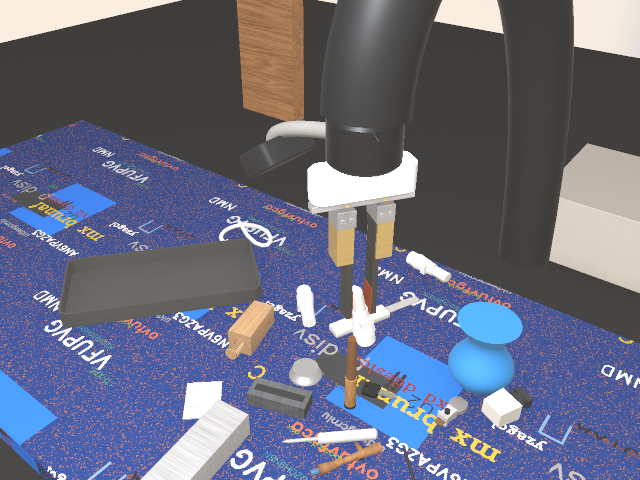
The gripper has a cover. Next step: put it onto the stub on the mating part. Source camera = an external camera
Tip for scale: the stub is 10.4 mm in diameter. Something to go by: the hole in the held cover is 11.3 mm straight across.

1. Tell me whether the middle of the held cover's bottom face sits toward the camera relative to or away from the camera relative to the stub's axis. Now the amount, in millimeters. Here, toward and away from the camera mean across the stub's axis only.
toward, 3 mm
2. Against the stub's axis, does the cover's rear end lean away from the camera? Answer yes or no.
no
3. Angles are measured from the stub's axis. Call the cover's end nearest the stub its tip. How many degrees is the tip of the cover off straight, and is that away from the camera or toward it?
5°, away from the camera
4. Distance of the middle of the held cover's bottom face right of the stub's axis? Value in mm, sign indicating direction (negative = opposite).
13
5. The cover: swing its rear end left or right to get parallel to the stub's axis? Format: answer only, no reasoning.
right
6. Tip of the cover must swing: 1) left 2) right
1
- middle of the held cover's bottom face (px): (366, 339)
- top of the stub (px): (352, 338)
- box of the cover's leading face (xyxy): [356, 332, 375, 347]
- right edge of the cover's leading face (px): (375, 339)
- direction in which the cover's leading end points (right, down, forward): [0.20, 0.78, 0.59]
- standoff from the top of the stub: 2 mm
